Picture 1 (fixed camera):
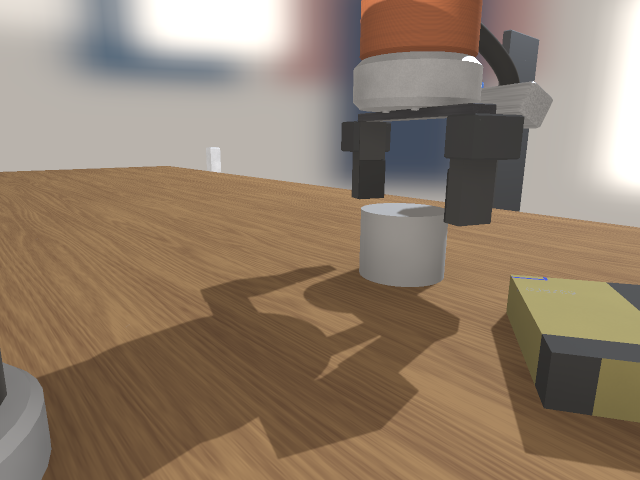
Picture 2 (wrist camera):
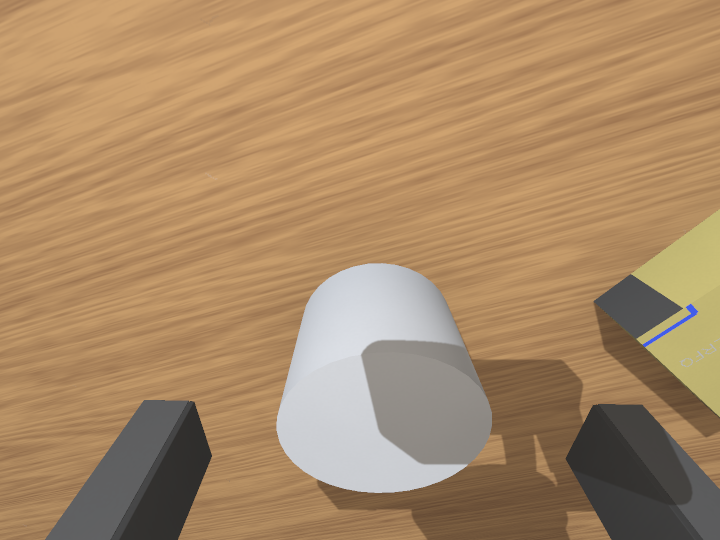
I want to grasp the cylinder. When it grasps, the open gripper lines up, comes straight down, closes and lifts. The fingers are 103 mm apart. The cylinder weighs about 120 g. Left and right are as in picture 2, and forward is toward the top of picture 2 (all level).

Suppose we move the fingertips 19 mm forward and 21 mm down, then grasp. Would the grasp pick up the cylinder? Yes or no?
Yes

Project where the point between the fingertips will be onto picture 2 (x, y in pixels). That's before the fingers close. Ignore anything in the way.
[389, 328]

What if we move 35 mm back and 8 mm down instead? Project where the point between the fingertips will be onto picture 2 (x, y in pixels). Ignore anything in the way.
[385, 476]

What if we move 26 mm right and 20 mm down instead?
[465, 376]
